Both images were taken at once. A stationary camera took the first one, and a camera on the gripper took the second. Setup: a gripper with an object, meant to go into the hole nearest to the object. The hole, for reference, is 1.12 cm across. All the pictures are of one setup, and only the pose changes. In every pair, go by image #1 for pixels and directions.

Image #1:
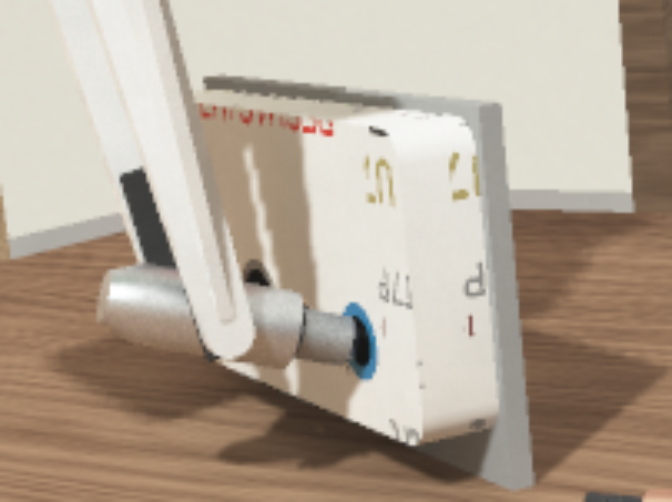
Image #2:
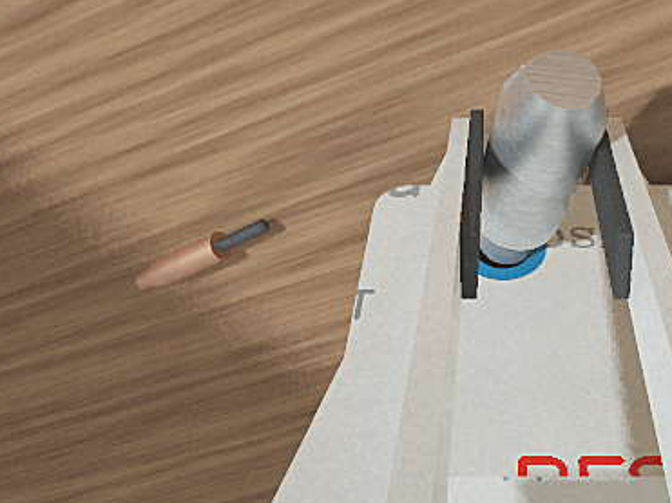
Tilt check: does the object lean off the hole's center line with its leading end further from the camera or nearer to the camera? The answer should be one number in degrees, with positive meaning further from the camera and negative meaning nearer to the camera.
-5.0
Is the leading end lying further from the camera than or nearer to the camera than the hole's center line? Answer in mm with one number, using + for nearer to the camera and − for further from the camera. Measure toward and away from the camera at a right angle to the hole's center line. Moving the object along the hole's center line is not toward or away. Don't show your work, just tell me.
-0.2
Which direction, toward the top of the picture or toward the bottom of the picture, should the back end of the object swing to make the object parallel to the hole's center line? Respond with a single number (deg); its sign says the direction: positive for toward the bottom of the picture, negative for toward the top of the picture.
21.1

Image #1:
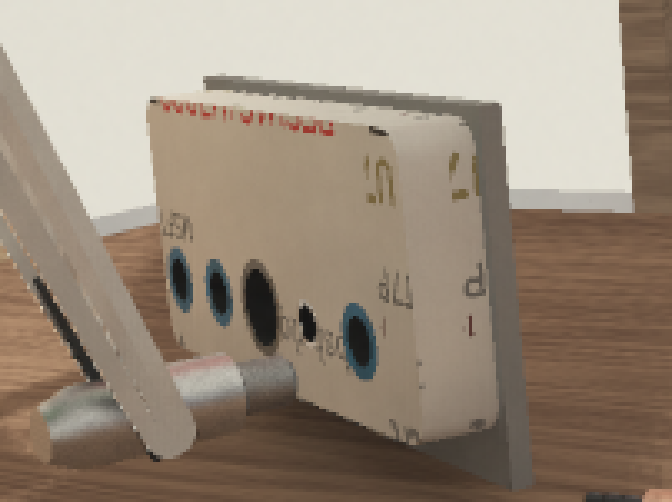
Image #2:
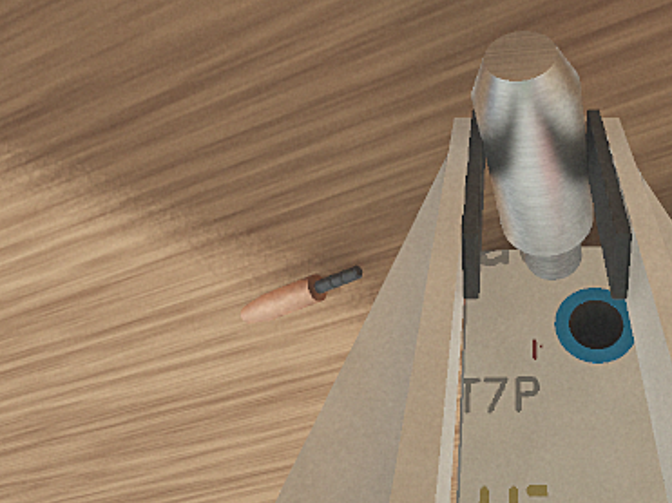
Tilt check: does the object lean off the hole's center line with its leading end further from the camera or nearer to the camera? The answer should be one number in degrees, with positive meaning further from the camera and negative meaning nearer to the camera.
4.1
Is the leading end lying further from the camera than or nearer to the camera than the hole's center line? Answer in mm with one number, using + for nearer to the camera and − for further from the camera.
7.3
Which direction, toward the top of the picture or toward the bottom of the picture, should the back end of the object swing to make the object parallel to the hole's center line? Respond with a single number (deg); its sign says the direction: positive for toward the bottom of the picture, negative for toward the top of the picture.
-1.2
